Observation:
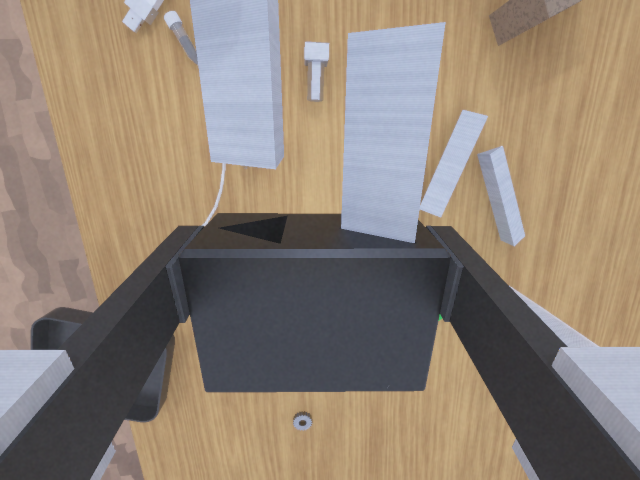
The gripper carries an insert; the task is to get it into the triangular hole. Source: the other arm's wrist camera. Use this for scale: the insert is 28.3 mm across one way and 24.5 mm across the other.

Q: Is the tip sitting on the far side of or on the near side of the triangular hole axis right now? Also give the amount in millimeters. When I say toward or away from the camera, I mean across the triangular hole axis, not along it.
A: 0 mm
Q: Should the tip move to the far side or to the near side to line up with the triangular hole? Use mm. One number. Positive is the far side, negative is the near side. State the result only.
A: 0
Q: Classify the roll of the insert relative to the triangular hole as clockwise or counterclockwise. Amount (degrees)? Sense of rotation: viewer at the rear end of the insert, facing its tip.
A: 0°
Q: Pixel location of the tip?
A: (257, 161)
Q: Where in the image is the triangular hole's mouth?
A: (262, 228)
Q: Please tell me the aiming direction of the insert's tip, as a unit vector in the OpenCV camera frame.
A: [-0.01, 0.92, 0.39]
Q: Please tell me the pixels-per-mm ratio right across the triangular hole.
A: 2.6
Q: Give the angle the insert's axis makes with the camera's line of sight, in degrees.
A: 81°
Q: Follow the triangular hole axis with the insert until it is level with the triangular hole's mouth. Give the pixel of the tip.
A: (262, 228)
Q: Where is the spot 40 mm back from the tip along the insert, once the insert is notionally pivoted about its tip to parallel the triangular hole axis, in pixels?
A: (247, 27)
